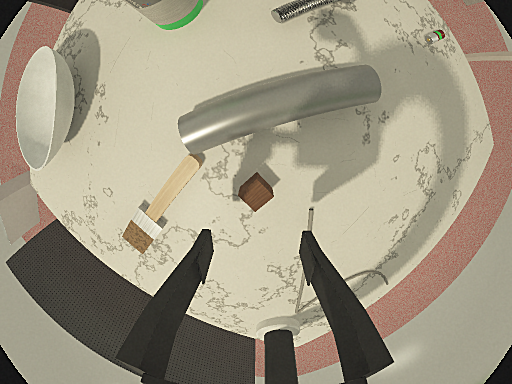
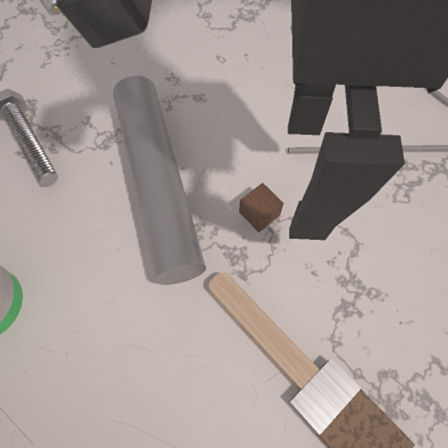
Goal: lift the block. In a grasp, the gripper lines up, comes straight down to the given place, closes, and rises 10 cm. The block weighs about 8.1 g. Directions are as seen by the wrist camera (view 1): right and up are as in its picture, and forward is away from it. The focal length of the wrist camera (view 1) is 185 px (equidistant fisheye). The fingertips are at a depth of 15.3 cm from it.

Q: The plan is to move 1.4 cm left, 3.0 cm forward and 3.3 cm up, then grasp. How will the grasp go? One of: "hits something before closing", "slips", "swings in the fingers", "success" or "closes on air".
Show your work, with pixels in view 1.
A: Open fingertips: (205, 201) and (280, 202)
Their height above the table: 1.6 cm
Way in: clear.
The fingers overlap it by 0.6 cm from their tips.
Width at the pads: 3.4 cm
Once gripped, the pads press on it head-on.
Weight: about 8.1 g
Center of mass: (256, 191), 0.6 cm horizontally from the middle of where it's gripped
The pads can hold that.
Answer: success

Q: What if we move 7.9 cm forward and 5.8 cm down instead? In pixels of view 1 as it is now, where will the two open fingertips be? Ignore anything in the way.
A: (227, 266) and (284, 267)

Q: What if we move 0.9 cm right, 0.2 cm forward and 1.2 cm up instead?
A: (222, 226) and (310, 227)

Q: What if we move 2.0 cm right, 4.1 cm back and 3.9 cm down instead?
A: (230, 307) and (334, 302)

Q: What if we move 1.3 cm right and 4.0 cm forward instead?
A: (232, 231) and (303, 231)

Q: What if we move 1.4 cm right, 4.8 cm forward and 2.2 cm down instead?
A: (235, 248) and (301, 248)

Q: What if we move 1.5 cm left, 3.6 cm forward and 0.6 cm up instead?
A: (206, 226) and (278, 227)

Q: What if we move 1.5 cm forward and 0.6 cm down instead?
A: (216, 242) and (296, 243)

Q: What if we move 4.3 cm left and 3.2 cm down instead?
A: (171, 269) and (251, 276)
